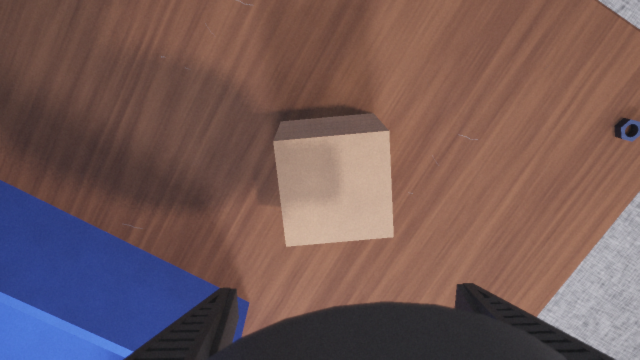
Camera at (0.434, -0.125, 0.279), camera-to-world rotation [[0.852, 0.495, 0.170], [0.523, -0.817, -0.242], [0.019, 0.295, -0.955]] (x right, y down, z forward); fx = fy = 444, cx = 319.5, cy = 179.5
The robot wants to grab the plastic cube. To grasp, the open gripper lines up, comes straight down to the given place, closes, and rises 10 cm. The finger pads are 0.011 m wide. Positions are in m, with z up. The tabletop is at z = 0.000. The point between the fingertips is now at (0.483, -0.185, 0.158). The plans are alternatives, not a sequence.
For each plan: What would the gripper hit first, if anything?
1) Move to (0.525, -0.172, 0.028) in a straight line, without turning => The plastic cube
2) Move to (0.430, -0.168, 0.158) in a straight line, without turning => Nothing
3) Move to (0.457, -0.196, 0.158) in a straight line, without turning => Nothing
